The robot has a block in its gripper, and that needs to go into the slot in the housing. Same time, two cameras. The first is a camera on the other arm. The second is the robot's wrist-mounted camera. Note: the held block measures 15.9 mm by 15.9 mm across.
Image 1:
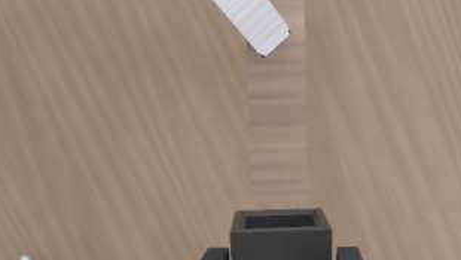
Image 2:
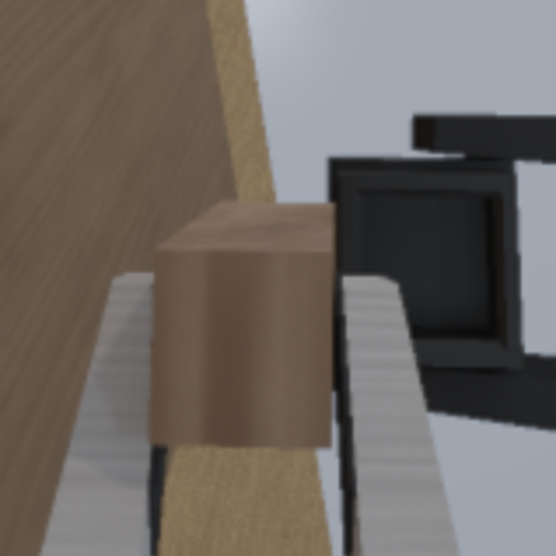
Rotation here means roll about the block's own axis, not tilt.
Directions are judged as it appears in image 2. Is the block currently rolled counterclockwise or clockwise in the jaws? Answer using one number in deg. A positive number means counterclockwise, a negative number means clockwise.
0
